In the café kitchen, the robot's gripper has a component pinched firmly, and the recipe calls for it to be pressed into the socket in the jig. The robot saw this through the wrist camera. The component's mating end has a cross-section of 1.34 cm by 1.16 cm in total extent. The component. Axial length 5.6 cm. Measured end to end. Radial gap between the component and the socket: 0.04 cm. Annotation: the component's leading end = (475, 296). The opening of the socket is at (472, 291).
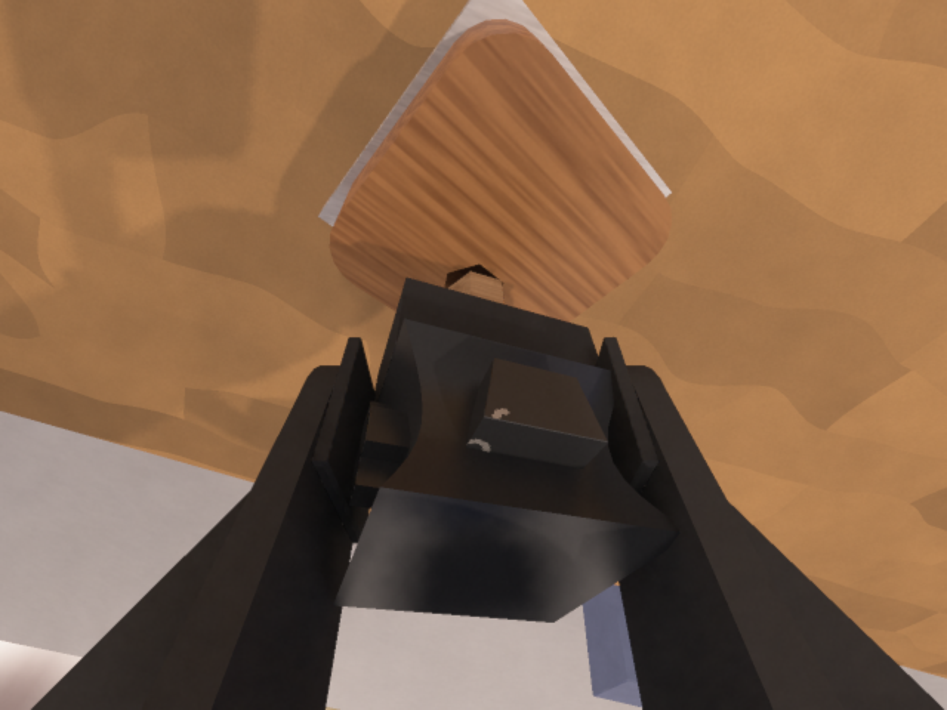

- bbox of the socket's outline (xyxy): [442, 264, 502, 315]
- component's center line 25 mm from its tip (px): (480, 383)
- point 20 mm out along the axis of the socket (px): (475, 353)
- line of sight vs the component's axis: 36°
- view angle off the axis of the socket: 35°
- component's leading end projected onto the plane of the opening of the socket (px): (475, 286)
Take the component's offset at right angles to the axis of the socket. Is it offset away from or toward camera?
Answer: Toward
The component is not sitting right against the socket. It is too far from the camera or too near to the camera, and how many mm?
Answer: Too near to the camera, by 1.4 mm.
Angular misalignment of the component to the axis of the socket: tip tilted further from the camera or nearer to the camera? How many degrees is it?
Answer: 0°
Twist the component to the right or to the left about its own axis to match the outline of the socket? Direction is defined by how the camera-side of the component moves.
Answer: right
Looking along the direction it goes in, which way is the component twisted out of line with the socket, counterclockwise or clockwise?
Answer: It's twisted 23° counterclockwise out of line.
